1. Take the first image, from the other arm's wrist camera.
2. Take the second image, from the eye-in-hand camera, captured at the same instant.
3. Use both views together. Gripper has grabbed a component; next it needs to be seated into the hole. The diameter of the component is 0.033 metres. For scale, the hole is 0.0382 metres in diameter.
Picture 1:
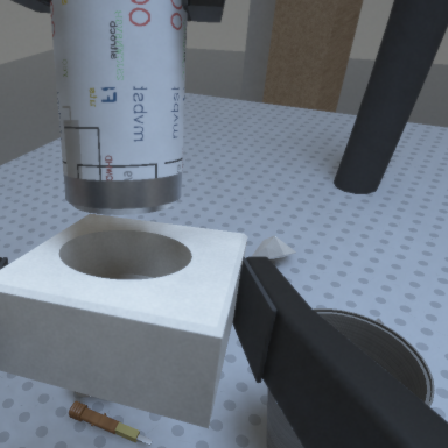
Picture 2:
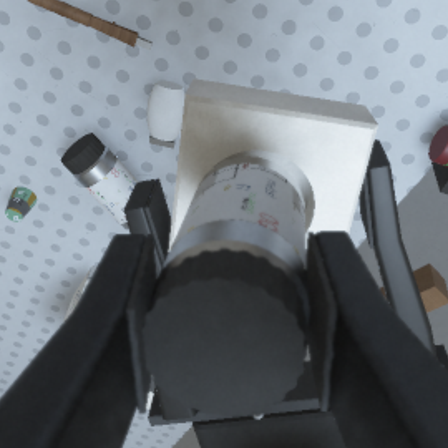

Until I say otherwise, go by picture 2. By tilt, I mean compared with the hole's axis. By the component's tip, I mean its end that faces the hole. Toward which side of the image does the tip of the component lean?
Right
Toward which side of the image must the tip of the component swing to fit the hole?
Left
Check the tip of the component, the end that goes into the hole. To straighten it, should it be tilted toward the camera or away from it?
Toward the camera
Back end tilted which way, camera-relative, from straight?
Toward the camera.
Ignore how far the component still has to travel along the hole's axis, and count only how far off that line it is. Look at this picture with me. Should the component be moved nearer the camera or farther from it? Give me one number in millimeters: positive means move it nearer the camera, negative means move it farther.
-5.4 mm
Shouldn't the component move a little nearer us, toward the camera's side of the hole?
No
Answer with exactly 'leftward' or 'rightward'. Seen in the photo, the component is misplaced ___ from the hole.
leftward
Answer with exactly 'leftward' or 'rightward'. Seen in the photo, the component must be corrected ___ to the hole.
rightward
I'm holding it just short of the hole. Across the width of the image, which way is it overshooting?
To the left.
